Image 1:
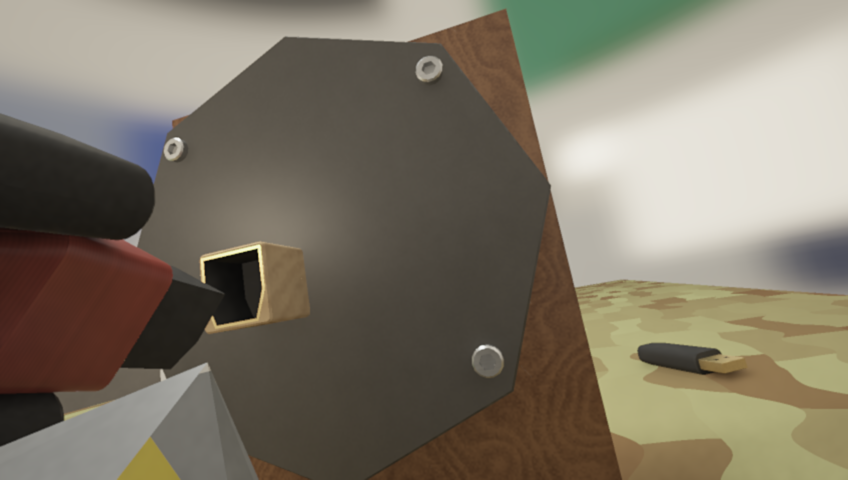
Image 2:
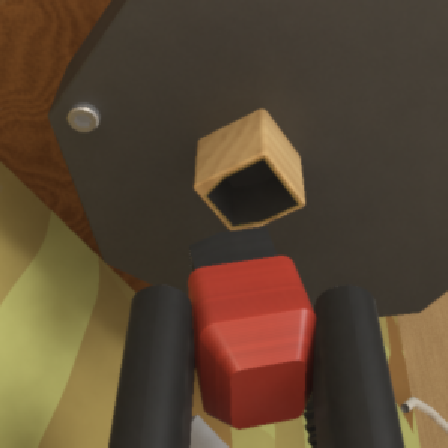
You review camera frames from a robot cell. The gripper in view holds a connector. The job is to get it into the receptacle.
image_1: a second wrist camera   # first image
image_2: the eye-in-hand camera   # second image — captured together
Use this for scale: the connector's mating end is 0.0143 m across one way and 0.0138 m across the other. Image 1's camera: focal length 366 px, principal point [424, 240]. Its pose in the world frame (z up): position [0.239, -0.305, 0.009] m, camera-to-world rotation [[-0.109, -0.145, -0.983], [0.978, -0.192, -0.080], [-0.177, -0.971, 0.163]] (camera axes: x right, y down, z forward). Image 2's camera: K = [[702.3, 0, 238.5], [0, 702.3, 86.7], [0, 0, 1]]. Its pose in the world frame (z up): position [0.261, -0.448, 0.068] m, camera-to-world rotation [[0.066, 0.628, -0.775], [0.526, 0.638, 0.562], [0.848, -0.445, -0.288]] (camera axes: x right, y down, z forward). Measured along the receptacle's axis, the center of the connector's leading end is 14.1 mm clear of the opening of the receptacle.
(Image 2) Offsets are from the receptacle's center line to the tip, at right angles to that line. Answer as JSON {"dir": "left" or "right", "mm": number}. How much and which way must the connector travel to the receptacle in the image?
{"dir": "right", "mm": 4}

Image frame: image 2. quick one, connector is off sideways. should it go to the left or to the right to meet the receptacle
to the right

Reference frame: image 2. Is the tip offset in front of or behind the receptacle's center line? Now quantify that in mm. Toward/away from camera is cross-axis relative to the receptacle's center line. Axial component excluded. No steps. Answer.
3 mm behind

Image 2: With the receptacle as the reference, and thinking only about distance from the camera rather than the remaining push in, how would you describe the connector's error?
Further from the camera than the target

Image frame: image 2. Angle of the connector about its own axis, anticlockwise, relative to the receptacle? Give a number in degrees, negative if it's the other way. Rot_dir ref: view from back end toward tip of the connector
-32.0

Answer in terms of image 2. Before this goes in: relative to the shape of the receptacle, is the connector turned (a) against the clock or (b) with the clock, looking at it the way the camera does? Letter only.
b

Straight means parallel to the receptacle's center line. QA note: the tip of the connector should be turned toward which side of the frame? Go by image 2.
Right

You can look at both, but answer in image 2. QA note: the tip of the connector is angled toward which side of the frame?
Left

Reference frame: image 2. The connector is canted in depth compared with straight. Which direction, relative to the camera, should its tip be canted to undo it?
Toward the camera

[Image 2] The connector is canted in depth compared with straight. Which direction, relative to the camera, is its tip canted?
Away from the camera
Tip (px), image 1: [177, 317]
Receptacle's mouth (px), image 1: [233, 287]
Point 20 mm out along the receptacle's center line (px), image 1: [142, 288]
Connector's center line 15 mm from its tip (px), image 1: [83, 300]
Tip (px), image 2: [228, 259]
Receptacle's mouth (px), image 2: [250, 197]
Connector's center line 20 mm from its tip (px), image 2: [251, 338]
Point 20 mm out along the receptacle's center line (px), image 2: [251, 272]
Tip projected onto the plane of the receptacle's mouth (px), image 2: [229, 207]
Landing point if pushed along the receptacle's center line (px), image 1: [236, 312]

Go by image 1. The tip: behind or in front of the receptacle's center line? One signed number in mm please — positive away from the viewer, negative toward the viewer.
-1

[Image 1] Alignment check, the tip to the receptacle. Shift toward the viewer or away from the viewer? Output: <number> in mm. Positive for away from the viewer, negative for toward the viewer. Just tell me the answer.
+1
